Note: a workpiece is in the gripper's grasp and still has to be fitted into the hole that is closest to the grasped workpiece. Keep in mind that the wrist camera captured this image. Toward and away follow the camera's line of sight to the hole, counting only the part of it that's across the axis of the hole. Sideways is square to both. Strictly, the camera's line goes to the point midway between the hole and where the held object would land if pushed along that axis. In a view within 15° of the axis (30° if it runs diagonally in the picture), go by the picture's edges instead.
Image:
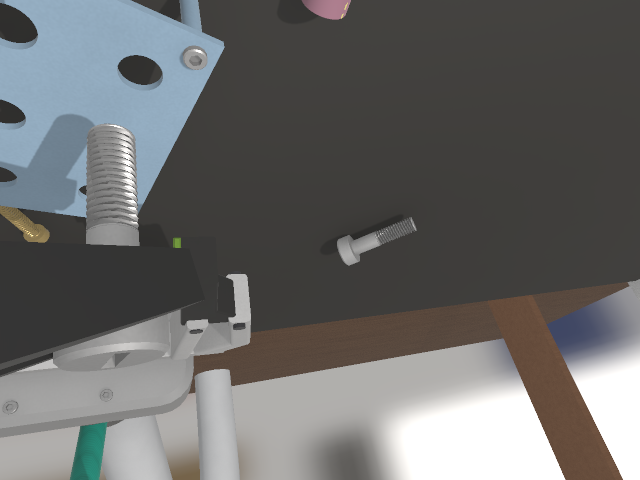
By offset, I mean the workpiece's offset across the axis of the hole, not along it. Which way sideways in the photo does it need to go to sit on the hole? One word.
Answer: right
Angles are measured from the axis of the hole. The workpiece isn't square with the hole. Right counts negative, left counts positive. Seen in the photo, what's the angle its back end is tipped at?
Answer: -2°
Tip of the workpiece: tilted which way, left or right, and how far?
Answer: 2° to the left
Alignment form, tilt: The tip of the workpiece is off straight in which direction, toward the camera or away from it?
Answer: The tip is off straight by 5° toward the camera.
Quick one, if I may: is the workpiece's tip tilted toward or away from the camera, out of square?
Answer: Toward
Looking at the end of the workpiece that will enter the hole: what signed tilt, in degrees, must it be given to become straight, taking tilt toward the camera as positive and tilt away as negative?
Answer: -5°
